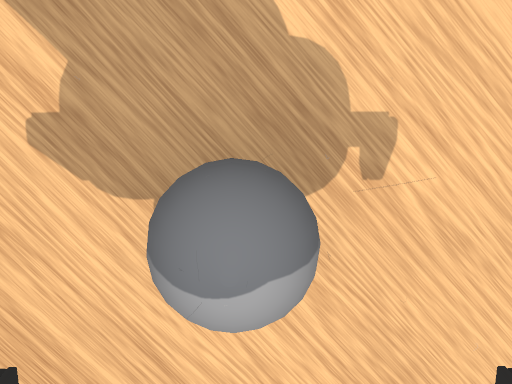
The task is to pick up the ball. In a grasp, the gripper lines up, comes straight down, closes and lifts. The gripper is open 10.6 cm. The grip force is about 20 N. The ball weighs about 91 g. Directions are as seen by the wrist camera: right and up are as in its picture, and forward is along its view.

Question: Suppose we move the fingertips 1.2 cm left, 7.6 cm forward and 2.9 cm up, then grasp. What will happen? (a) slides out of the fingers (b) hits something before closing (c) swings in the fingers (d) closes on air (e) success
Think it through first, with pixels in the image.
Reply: Open fingertips: [82, 226] and [366, 225]
Their height above the table: 3.8 cm
Way in: clear.
The fingers overlap it by 2.7 cm from their tips.
Width at the pads: 6.2 cm
Once gripped, the pads press on it about 15° from head-on.
Weight: about 91 g
Center of mass: [233, 244], 0.9 cm horizontally from the middle of where it's gripped
The pads can hold that.
Answer: e

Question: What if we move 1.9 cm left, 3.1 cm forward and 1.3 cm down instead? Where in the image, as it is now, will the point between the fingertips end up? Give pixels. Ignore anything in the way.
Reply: [189, 382]

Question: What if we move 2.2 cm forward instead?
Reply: [256, 348]

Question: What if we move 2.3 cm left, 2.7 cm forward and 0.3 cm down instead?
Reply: [173, 354]
